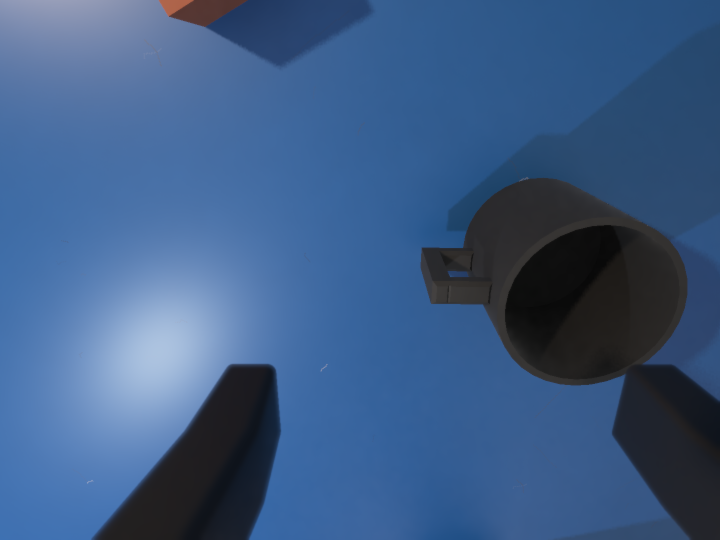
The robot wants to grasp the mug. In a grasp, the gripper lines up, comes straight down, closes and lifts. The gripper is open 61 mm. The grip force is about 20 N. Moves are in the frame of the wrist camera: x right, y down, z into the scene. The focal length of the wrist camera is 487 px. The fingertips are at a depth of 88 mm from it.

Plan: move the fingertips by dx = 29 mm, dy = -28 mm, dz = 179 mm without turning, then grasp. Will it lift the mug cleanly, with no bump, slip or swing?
Yes.

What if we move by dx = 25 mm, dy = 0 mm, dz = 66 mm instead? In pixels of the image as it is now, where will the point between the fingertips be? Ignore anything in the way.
(489, 345)

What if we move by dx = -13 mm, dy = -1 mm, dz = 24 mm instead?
(373, 370)

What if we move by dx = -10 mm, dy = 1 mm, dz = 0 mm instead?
(393, 405)

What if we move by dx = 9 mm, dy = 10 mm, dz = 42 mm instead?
(454, 397)

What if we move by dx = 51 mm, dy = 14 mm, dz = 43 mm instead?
(610, 411)

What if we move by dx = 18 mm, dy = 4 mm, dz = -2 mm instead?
(553, 426)

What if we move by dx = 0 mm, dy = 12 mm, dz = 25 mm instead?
(428, 425)
